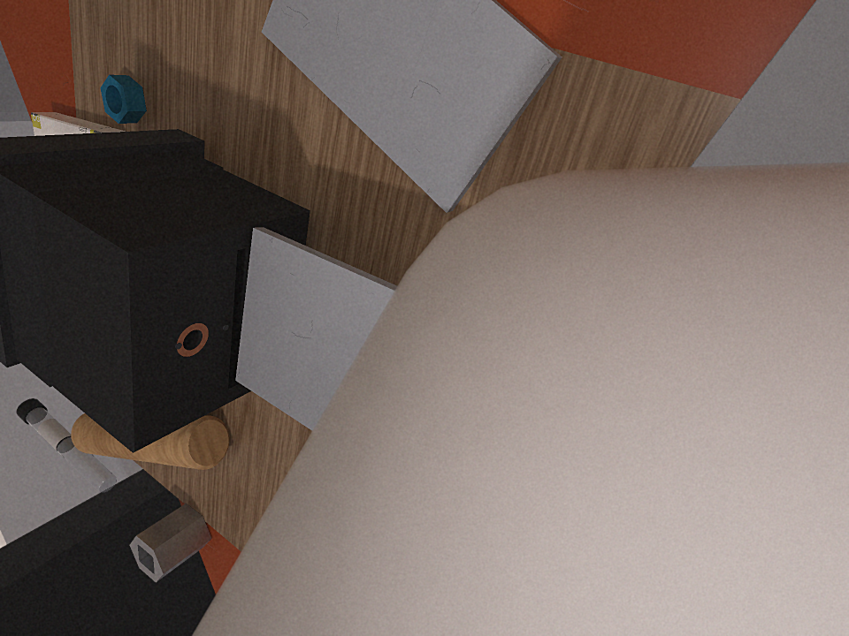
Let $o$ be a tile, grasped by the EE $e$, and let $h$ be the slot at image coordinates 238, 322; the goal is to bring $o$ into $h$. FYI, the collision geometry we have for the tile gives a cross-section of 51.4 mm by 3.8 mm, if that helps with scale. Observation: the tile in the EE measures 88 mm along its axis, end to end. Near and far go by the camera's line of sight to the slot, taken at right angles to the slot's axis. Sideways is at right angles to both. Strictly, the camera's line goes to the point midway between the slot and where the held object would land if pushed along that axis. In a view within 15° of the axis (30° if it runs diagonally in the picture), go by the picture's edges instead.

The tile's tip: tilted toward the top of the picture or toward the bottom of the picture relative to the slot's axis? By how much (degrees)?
Down, 1 deg
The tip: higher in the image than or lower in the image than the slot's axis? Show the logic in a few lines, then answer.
Tip at (248,306), slot at (238,322)
Gap along the axis ≈ 4.2 mm
Pushed straight in, it lands at (239,301)
Its miss has a component of 18.6 px toward the top of the picture
Scale that way ≈ 3.17 px/mm
Offset = 18.6 / 3.17 = 5.9 mm
Answer: Higher
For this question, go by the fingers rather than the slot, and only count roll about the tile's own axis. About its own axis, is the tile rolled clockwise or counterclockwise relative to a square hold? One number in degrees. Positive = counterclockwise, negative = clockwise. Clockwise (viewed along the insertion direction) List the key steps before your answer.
Across its tip, its midline runs from (239,378) to (257,227)
Square in the fingers, that would run from (222,381) to (274,229)
So it's rolled about 15° counterclockwise
Answer: 15
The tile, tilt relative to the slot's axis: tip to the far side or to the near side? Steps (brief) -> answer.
If it were straight, the tile would be seen about 52° from end-on
It's seen about 46° from end-on
Its tail end leans 52 - 46 = 6° to the near side, so its tip points to the far side
Answer: Far side
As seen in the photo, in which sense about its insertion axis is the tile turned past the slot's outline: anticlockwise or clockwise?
clockwise
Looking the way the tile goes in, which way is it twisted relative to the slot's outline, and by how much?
Clockwise, 7°
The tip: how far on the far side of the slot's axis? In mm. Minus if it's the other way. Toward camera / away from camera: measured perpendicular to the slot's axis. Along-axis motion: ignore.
-5.2
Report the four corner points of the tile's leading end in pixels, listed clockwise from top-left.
(252,227), (262,227), (244,377), (235,380)
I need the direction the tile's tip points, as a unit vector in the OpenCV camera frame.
[-0.80, -0.37, 0.48]
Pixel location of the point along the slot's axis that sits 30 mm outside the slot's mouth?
(306,364)
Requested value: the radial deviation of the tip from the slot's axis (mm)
7.9 mm
